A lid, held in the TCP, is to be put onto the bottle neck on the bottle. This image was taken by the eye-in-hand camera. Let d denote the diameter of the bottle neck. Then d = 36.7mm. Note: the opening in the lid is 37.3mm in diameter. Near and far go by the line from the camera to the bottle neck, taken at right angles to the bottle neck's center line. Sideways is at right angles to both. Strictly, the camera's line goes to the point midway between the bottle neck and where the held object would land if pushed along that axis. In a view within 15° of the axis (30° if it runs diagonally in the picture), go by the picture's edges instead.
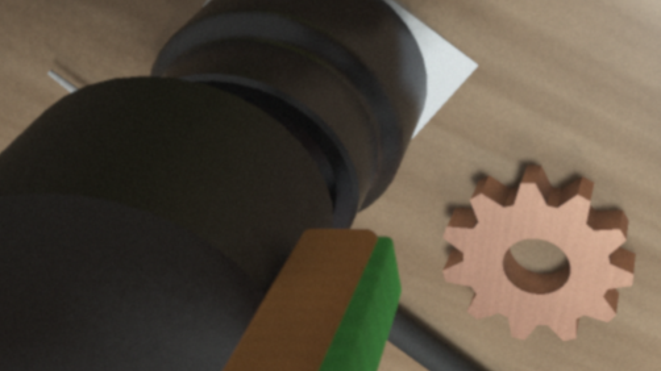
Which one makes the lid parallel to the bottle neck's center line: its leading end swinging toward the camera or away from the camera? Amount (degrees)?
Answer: toward, 5°
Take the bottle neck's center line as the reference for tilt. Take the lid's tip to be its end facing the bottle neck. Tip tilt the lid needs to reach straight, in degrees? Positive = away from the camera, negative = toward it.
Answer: -5°
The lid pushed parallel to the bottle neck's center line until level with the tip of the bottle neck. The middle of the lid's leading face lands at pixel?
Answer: (215, 163)
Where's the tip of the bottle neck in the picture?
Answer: (239, 180)
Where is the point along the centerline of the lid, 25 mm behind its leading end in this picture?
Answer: (107, 325)
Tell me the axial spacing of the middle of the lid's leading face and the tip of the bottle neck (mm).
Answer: 11.7 mm
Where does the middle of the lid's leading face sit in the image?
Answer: (181, 207)
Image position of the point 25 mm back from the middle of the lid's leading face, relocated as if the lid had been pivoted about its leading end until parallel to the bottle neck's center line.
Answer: (87, 330)
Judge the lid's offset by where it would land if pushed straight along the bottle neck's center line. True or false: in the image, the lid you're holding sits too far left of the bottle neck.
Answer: True
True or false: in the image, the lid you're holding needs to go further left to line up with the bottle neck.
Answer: False
